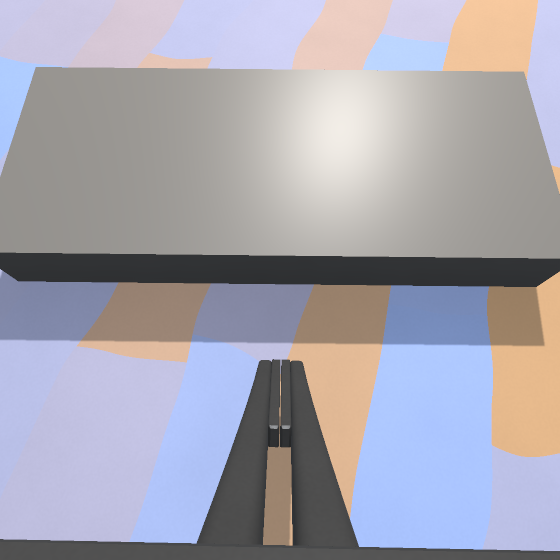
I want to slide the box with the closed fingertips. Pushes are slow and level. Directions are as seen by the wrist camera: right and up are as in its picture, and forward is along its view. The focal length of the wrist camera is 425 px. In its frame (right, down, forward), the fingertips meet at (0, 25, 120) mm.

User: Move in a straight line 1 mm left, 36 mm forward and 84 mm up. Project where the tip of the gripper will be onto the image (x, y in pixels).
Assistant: (278, 118)

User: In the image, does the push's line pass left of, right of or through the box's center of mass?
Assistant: Through it

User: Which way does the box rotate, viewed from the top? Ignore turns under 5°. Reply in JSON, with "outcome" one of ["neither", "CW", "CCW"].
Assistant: {"outcome": "neither"}

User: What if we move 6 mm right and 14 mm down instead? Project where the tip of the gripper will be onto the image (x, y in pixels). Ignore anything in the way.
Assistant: (302, 418)

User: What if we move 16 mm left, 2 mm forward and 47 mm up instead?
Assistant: (226, 201)

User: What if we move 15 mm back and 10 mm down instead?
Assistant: (280, 421)

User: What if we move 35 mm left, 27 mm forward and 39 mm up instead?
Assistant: (178, 240)
